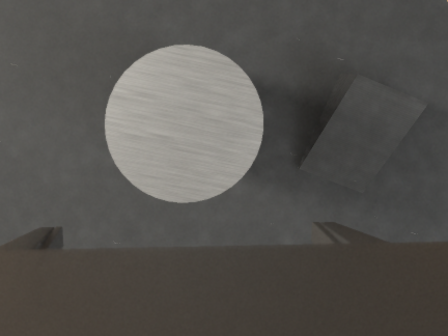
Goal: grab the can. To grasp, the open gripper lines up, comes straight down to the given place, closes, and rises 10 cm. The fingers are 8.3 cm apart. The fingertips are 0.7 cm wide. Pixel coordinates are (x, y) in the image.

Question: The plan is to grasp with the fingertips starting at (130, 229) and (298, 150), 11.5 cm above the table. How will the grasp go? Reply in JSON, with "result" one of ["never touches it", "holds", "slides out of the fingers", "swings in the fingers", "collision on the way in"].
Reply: {"result": "slides out of the fingers"}
